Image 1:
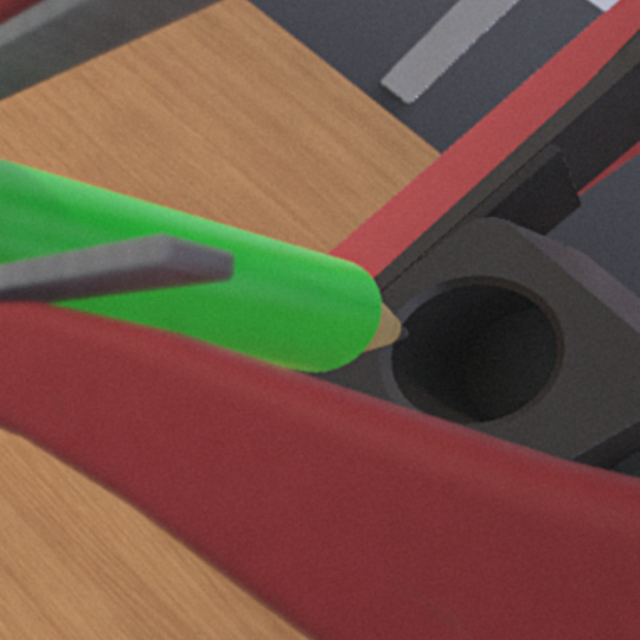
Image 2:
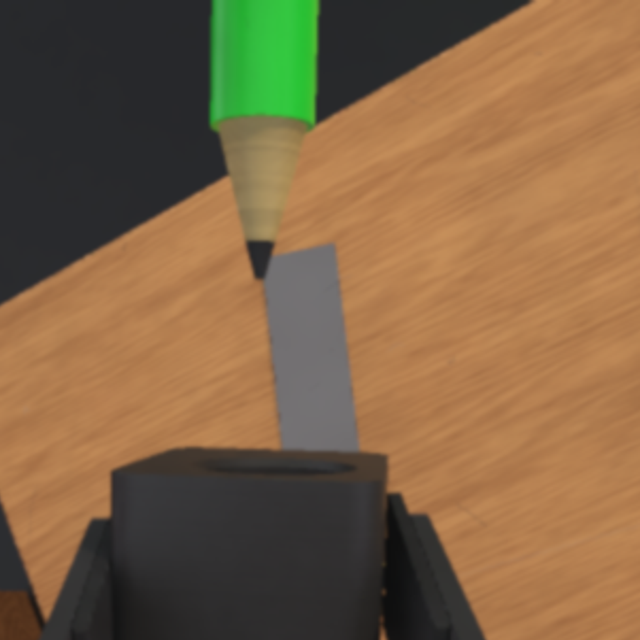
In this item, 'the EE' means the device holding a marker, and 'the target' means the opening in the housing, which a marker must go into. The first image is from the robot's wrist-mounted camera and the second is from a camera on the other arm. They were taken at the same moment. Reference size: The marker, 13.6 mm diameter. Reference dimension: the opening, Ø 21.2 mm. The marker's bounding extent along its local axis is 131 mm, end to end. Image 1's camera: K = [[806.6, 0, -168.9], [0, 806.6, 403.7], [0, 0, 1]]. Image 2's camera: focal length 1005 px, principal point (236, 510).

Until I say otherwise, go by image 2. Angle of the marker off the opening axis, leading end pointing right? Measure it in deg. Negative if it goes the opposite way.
0
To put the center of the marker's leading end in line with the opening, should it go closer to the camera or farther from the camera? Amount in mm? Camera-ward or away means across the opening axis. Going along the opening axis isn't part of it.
2.0 mm farther
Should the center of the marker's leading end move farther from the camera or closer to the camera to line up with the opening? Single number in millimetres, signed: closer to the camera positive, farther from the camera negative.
-2.0
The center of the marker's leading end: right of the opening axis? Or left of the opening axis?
left
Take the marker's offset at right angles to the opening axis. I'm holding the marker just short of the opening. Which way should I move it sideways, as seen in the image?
Right.
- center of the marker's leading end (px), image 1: (402, 334)
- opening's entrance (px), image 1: (464, 353)
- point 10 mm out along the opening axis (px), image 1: (431, 346)
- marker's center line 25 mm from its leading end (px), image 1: (294, 309)
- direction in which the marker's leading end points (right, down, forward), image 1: [0.86, 0.07, 0.50]
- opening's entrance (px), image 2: (273, 465)
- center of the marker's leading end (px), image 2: (259, 279)
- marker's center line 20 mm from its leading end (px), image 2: (262, 123)
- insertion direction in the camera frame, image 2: [-0.02, 0.99, 0.14]
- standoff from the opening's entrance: 25.2 mm
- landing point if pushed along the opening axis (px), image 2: (255, 466)
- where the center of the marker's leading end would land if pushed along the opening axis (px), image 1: (489, 353)
